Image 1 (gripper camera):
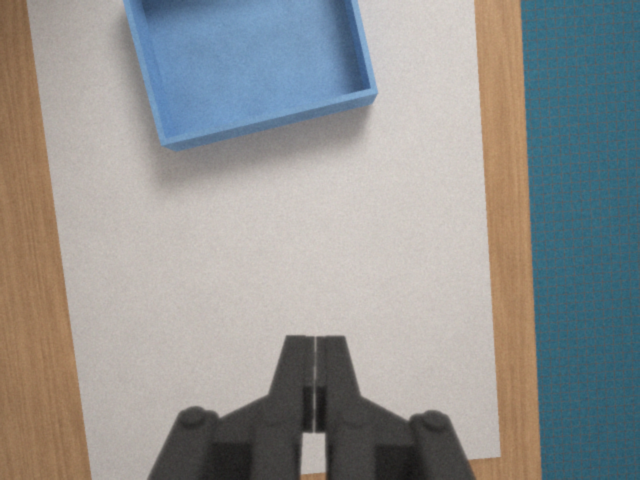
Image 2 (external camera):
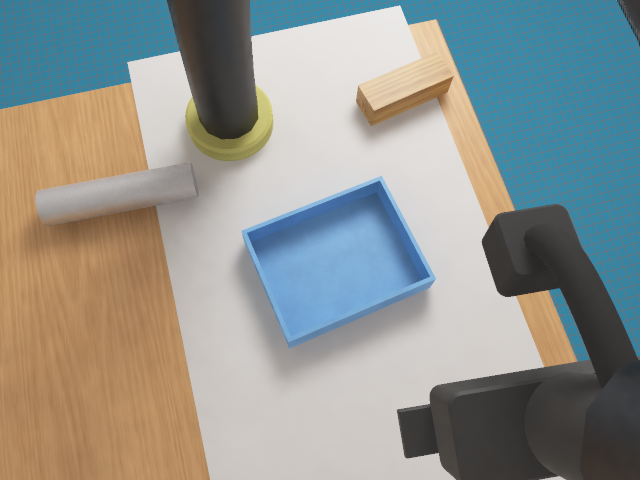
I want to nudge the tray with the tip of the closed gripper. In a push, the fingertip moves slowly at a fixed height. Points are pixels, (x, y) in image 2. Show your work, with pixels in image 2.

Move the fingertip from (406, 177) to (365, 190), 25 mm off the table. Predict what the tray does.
Center of mass: (336, 261)
Looking along the push, its line passes 54 mm right of the center of mass.
Pushing on the right turns it counterclockwise.
Answer: It slides, and turns counterclockwise by about 10° (seen from above).
